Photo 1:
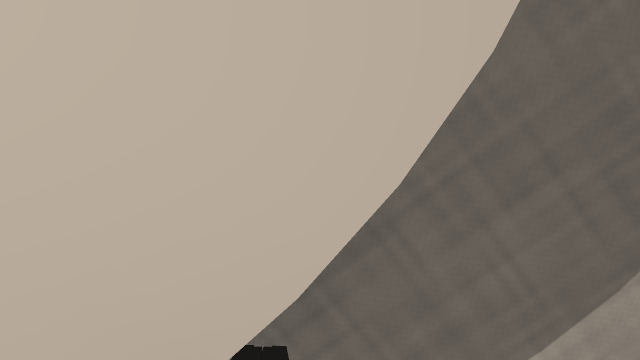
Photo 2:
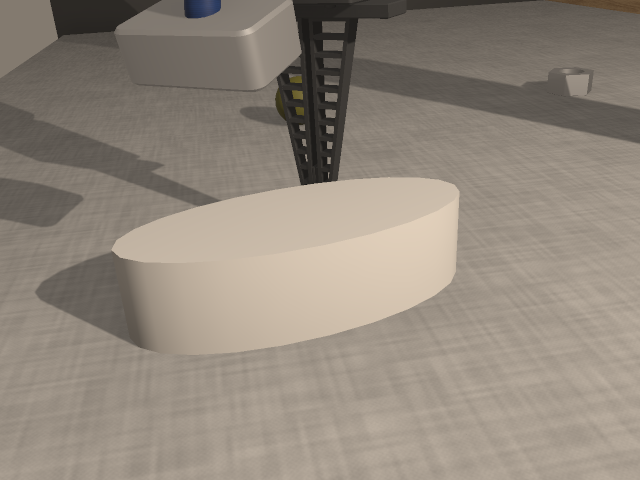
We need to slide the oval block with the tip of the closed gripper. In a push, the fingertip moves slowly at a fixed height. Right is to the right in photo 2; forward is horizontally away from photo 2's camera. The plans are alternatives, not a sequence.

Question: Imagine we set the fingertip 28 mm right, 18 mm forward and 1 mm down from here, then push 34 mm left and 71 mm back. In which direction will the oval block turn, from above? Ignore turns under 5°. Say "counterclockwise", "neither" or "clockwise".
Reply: clockwise

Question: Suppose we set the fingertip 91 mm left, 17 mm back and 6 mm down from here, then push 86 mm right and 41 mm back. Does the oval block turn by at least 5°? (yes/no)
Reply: yes

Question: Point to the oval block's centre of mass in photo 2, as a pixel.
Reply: (300, 257)

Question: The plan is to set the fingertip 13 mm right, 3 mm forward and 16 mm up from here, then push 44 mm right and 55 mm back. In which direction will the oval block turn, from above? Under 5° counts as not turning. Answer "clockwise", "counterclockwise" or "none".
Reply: clockwise

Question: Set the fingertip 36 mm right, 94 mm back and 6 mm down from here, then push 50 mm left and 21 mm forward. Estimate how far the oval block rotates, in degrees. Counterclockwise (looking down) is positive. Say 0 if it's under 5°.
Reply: -19

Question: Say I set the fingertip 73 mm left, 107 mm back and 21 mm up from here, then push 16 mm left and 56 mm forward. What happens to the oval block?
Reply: It slides, and turns clockwise by about 20° (seen from above).

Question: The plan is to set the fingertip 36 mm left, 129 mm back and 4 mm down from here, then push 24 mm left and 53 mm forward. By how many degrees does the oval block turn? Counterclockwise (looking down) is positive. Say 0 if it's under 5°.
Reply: -18

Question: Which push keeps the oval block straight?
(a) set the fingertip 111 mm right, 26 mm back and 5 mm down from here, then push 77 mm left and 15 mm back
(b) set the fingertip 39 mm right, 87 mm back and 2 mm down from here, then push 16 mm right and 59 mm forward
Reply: (a)

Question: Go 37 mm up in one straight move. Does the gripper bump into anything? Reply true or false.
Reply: false
